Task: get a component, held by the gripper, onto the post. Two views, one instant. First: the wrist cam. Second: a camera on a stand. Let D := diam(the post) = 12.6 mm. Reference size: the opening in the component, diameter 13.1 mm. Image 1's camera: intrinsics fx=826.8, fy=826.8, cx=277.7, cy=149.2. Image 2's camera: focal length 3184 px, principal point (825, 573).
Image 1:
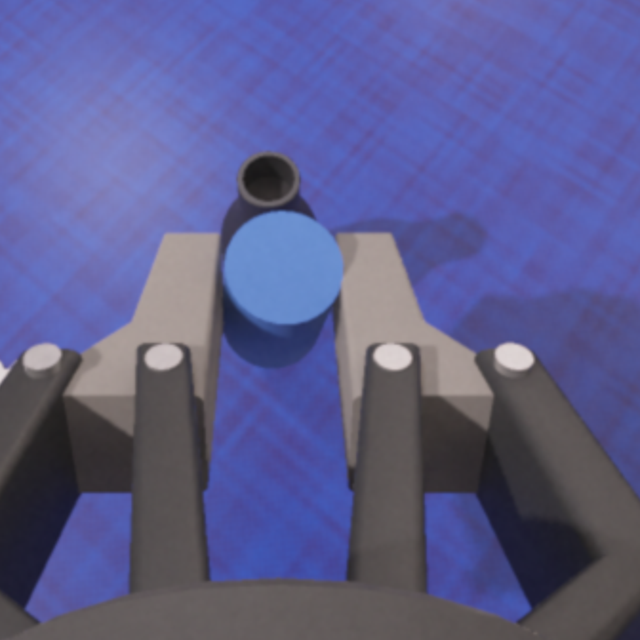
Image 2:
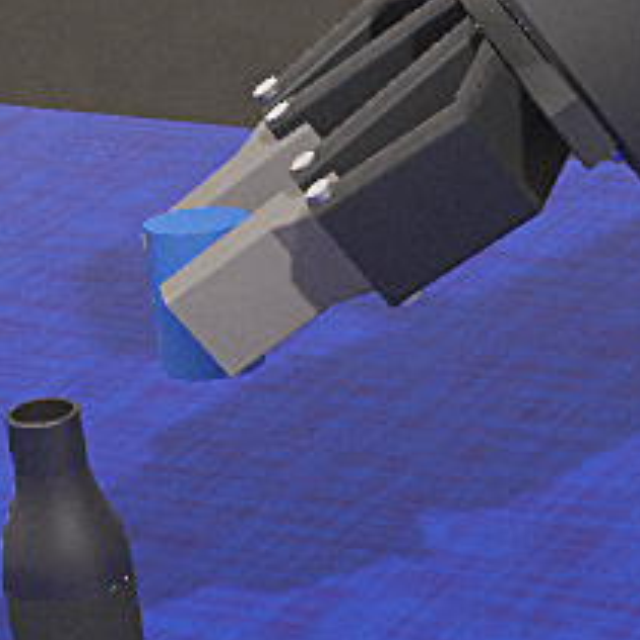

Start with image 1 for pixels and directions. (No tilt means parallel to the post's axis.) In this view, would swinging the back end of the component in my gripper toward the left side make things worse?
No
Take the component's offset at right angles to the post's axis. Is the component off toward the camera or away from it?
toward
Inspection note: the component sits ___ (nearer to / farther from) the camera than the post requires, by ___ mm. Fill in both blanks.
Nearer to, 29.6 mm
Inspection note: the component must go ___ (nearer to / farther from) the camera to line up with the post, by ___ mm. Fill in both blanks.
Farther from, 29.6 mm
